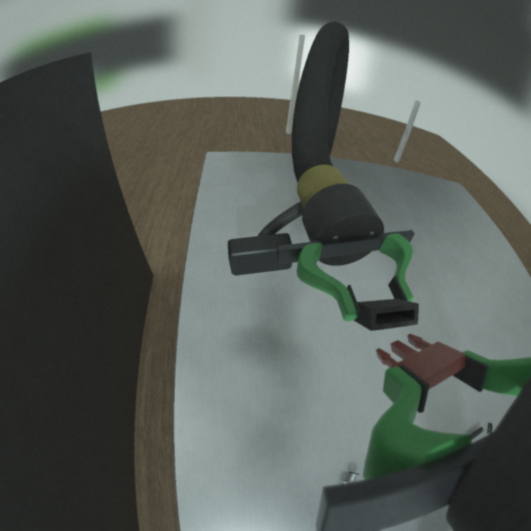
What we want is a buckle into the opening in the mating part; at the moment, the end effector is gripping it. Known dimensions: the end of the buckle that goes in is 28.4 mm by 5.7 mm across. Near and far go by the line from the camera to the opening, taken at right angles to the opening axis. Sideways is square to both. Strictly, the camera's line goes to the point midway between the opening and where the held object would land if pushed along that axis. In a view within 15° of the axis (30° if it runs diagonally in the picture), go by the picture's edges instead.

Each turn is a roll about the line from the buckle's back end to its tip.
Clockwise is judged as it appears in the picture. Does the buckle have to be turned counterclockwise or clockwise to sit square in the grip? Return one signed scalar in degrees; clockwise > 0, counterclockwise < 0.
17
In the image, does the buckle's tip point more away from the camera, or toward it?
away
